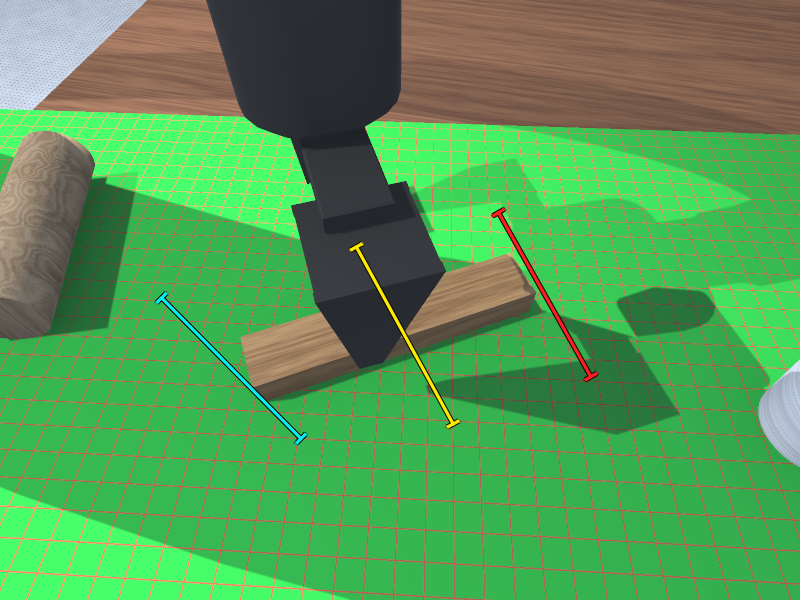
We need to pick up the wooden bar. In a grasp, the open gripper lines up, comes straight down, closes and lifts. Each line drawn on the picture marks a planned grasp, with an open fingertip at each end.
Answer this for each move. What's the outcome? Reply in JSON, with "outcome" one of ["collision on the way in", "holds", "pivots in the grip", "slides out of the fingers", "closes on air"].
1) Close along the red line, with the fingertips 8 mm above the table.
{"outcome": "closes on air"}
